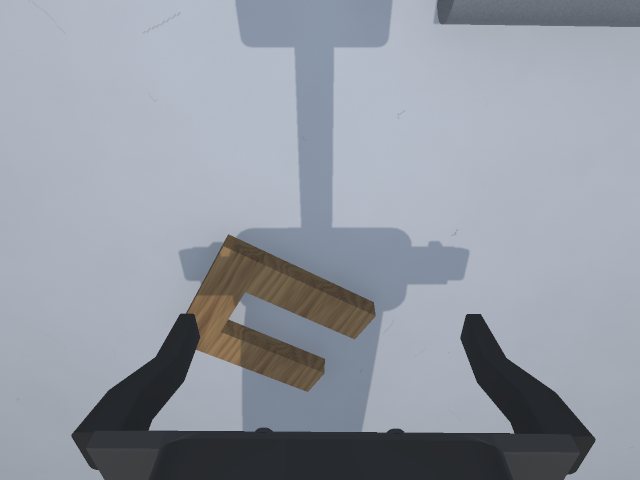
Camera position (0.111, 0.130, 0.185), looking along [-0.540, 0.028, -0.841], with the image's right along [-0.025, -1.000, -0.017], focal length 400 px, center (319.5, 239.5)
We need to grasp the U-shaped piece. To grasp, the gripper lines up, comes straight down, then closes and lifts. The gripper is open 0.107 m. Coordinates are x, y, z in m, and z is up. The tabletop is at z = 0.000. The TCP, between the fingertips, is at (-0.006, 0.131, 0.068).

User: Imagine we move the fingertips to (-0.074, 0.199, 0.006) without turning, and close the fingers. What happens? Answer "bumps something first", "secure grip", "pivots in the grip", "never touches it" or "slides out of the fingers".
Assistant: secure grip

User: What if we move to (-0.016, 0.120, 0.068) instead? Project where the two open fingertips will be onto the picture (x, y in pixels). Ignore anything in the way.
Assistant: (227, 343) and (485, 343)
